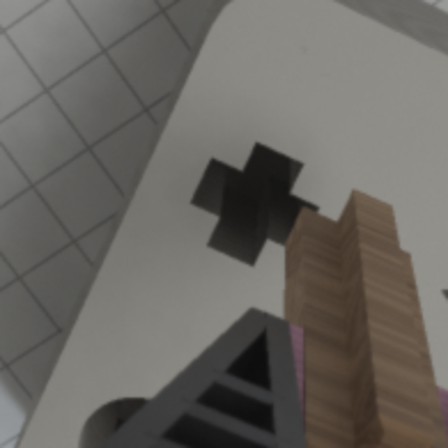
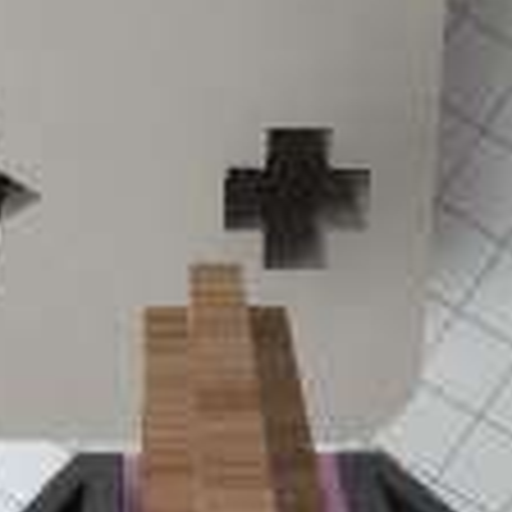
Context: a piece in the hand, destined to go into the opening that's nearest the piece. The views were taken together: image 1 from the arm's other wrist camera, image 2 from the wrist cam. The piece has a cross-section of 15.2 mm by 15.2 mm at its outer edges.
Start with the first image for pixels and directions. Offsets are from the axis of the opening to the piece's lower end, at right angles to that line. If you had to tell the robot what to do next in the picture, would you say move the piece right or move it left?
I'd say move it left.
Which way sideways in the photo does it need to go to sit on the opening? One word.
left
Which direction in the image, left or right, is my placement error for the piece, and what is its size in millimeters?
Right, 13 mm
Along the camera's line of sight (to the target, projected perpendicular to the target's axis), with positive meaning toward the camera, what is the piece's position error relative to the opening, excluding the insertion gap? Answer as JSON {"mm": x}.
{"mm": 2}
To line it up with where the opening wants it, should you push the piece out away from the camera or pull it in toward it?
Push out
